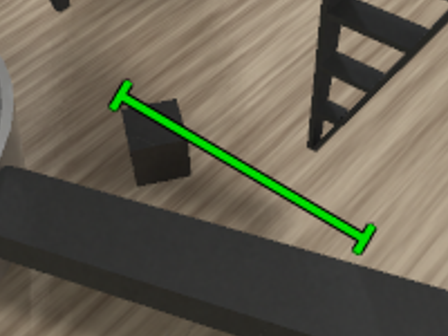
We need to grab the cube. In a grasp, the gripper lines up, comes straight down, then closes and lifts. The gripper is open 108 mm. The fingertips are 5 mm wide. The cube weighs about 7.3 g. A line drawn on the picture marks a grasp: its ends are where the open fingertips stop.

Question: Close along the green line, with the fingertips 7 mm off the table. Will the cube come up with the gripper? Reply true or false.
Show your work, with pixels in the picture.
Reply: Open fingertips: (120, 95) and (364, 239)
Way in: clear.
The fingers overlap it by 13 mm from their tips.
They only catch its edge, so the first finger pushes it aside.
Answer: false
